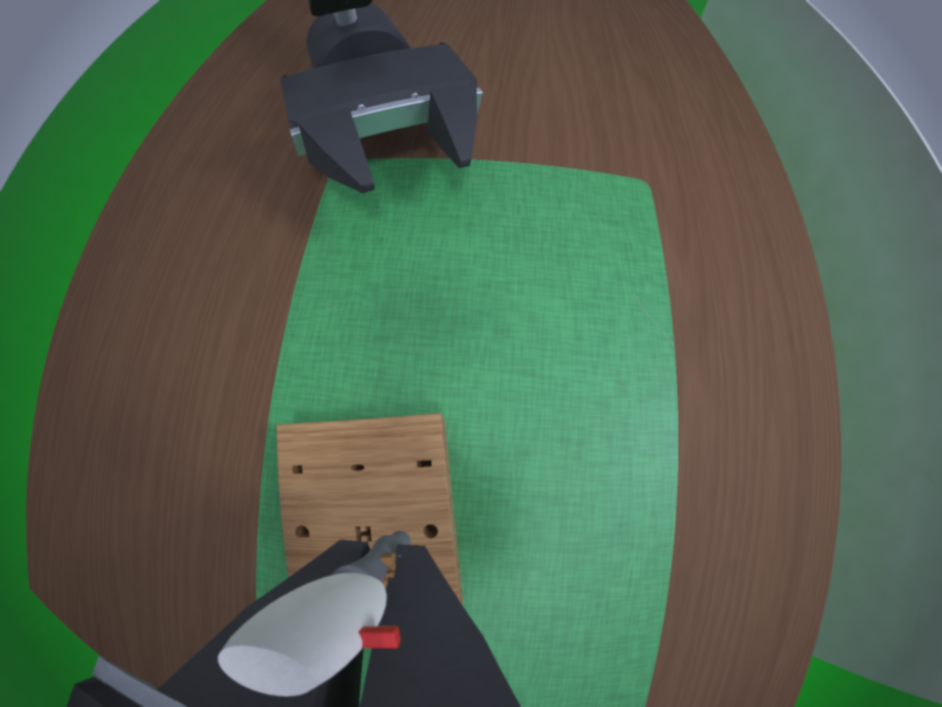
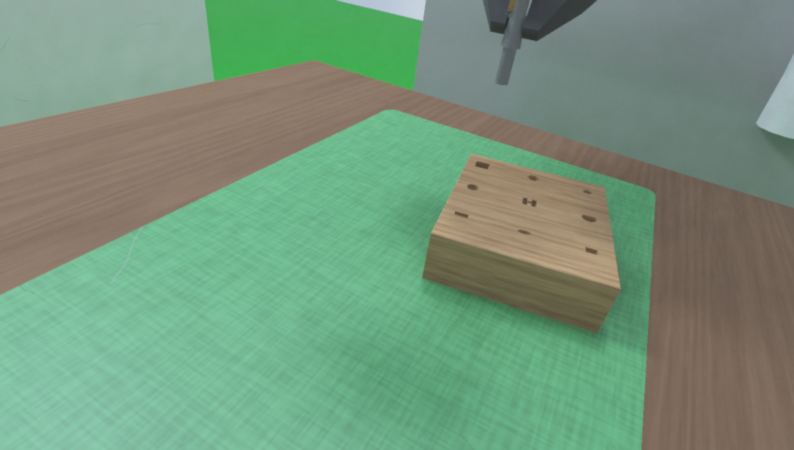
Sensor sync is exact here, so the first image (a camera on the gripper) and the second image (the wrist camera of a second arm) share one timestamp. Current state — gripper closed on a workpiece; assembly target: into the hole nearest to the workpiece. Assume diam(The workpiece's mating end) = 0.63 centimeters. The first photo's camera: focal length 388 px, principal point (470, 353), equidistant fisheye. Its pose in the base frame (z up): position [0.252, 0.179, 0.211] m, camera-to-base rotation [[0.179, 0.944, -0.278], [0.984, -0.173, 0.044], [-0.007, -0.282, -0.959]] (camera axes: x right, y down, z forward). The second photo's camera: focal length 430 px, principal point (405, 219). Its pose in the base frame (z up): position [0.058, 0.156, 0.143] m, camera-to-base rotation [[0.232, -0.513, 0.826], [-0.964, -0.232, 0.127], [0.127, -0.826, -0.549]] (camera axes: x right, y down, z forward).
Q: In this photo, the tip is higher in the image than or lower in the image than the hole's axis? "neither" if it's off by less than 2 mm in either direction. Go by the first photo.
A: Higher
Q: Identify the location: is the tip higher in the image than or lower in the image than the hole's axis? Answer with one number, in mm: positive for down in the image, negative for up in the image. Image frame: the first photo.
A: -7.6
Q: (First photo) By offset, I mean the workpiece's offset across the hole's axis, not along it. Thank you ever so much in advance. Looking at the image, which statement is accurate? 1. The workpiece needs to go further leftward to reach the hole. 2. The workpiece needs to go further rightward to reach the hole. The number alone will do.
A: 2
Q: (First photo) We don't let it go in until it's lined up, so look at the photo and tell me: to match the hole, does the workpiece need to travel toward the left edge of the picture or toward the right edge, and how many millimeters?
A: Toward the right edge, 2.6 mm
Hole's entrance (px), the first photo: (430, 531)
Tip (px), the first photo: (400, 539)
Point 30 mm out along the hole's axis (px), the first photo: (422, 543)
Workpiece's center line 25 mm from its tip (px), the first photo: (382, 558)
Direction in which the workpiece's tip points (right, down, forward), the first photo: [0.01, 0.28, 0.96]
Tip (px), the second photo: (501, 83)
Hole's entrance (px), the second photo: (472, 187)
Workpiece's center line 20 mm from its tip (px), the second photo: (512, 39)
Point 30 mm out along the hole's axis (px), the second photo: (484, 138)
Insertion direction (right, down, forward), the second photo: [-0.13, 0.83, 0.55]
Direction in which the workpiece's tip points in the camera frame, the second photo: [-0.13, 0.83, 0.55]
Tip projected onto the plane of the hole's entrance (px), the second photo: (473, 194)
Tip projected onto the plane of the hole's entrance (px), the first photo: (424, 515)
